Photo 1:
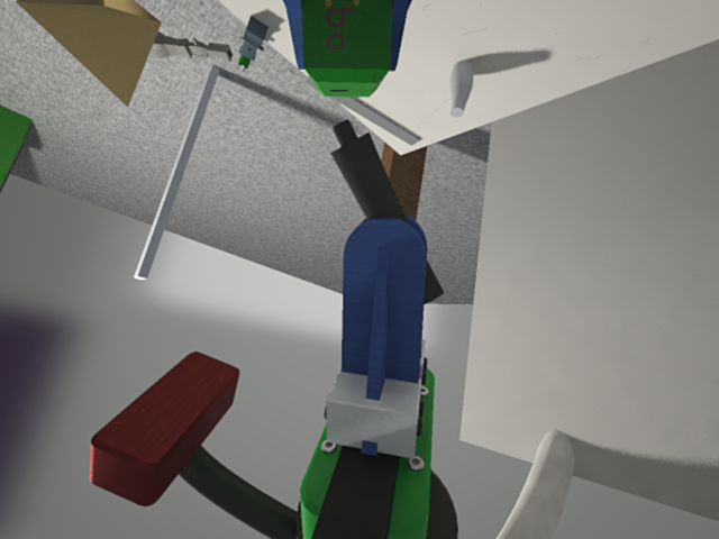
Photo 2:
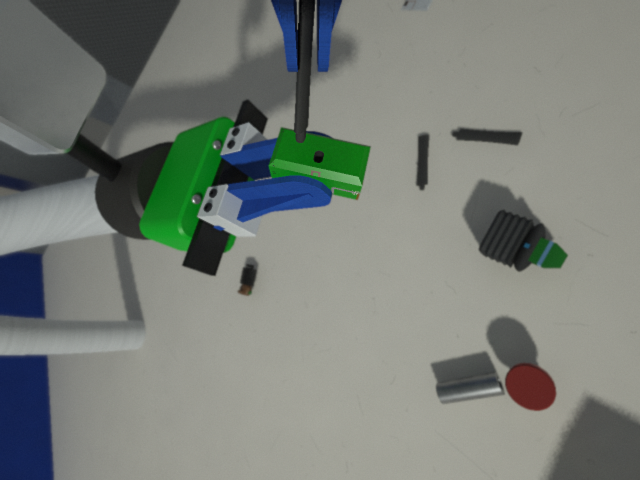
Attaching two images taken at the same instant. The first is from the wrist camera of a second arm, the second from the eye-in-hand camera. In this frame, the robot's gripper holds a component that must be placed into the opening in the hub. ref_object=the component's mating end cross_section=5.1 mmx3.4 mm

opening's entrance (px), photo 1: [339, 90]
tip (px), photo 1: [340, 123]
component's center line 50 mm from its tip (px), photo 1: [416, 280]
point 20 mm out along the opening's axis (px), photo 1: [340, 166]
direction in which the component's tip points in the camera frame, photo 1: [-0.45, -0.84, -0.30]
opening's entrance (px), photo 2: [318, 156]
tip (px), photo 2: [300, 140]
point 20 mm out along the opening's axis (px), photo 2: [319, 125]
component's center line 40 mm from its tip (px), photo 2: [306, 13]
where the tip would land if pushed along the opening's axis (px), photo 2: [301, 152]
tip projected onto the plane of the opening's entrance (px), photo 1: [339, 87]
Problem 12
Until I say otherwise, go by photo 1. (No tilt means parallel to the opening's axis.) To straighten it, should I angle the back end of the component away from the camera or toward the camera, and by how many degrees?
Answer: Away from the camera, 3 degrees
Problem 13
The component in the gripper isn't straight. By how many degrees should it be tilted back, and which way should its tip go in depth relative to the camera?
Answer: 3°, tip toward the camera
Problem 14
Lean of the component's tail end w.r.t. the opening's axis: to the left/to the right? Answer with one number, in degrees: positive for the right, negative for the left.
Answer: 28
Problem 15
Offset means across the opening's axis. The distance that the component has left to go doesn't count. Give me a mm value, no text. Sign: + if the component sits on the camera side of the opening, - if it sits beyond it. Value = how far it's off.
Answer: 7.3
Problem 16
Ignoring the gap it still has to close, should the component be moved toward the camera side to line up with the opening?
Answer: No
